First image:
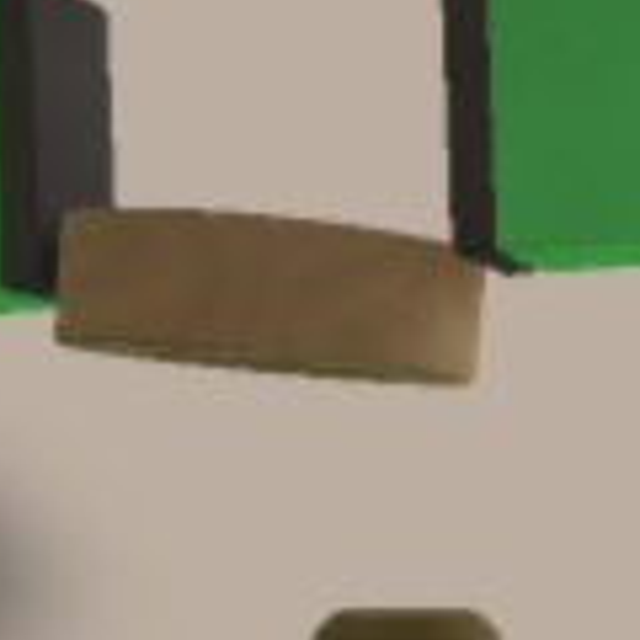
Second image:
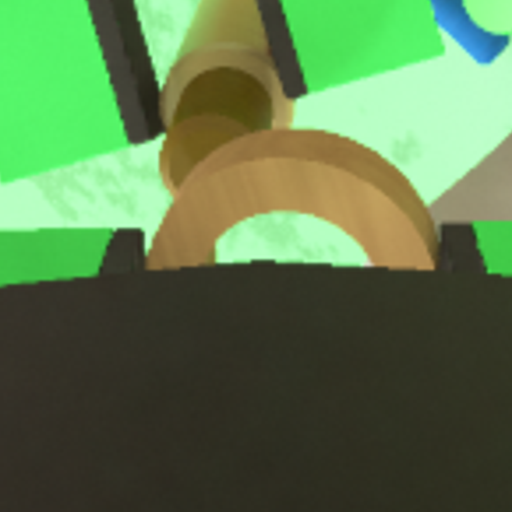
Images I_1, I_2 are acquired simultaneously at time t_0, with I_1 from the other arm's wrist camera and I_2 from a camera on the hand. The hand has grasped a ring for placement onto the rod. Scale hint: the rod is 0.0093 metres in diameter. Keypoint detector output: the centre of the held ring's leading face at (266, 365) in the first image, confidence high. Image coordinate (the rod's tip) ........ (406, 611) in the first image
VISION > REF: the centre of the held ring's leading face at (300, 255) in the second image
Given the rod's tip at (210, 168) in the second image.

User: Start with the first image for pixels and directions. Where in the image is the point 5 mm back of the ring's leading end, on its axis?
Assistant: (274, 267)
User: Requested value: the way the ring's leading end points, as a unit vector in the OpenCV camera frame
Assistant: [-0.09, 0.99, 0.04]
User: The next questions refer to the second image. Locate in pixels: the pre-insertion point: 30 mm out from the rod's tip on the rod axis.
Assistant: (160, 350)
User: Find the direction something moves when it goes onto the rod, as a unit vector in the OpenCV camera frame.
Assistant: [0.04, -0.24, 0.97]
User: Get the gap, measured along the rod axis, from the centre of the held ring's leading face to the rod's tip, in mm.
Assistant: 12.2 mm
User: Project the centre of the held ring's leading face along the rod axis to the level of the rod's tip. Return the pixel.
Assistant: (305, 192)
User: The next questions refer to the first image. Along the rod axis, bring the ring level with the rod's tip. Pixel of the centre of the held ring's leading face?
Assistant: (266, 606)
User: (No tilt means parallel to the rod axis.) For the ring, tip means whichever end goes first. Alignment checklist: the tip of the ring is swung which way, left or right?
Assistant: left
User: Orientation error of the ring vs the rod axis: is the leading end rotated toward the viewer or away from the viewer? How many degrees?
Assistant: away, 1.3 degrees
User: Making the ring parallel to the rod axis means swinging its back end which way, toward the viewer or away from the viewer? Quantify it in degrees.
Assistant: away, 1.3 degrees
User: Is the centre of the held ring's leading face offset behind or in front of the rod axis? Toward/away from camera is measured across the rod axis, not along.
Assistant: behind
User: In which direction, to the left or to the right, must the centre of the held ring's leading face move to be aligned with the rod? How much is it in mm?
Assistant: right, 7.0 mm
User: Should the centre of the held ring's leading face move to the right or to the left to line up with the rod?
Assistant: right
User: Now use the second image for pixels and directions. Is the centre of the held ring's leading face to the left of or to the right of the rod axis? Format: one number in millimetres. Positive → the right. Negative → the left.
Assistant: +8.4
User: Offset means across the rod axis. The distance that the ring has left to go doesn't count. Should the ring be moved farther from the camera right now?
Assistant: No
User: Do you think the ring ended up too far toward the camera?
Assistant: No
